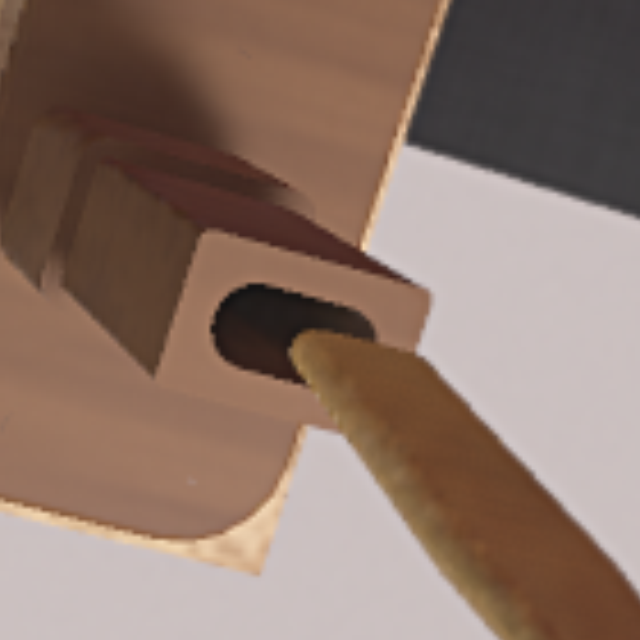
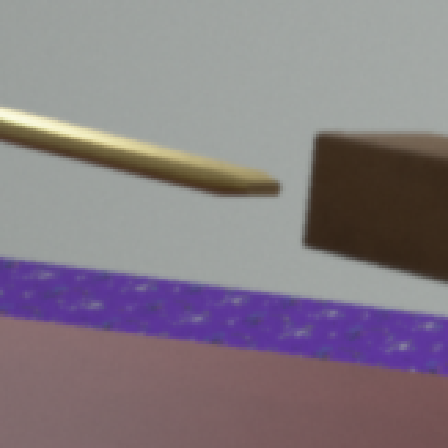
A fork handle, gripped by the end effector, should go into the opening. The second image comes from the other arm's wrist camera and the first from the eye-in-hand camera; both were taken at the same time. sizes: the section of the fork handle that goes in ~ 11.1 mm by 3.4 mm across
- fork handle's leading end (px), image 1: (350, 350)
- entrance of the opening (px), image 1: (295, 338)
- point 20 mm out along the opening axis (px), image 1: (379, 402)
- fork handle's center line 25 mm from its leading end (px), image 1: (426, 443)
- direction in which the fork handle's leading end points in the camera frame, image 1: [0.00, -0.16, 0.99]
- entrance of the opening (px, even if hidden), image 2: (374, 188)
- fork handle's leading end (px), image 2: (264, 189)
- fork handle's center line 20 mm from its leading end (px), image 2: (147, 160)
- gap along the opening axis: 17.0 mm
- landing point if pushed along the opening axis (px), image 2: (359, 211)
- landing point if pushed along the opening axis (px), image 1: (281, 300)
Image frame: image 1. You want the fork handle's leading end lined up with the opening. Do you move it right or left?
right
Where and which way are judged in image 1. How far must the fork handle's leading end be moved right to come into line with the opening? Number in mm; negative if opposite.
1.3
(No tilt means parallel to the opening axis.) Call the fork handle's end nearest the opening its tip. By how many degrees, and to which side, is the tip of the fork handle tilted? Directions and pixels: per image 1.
8° to the right
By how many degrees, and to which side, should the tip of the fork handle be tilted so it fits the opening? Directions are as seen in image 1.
8° to the left
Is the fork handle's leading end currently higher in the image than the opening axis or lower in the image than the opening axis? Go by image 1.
higher
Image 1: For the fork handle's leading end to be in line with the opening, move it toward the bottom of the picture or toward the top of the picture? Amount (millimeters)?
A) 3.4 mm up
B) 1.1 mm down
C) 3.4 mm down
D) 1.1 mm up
C
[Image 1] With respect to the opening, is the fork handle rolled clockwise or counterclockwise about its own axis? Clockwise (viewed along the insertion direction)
counterclockwise
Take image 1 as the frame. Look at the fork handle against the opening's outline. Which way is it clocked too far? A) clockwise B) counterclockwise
B
